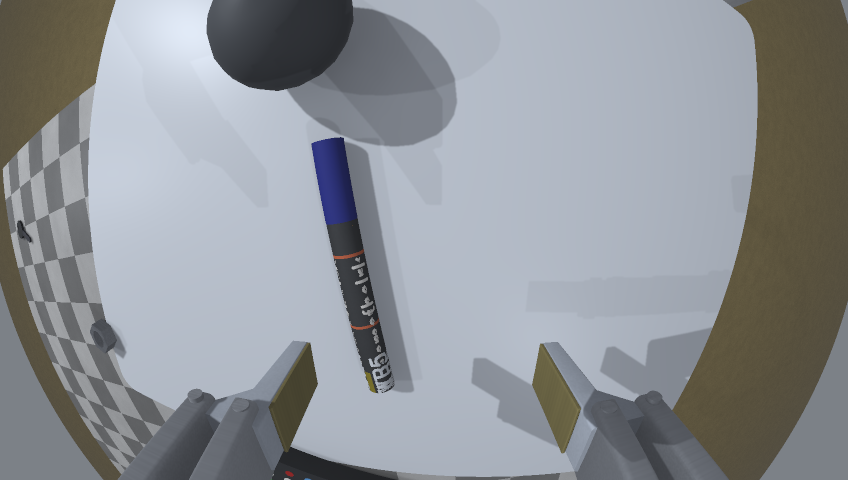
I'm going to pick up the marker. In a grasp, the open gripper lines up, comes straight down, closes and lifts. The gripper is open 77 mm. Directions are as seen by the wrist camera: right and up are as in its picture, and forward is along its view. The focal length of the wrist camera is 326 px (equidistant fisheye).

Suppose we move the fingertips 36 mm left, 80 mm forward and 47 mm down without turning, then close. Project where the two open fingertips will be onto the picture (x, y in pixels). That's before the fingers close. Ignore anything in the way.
(306, 382) and (428, 389)

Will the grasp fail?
No
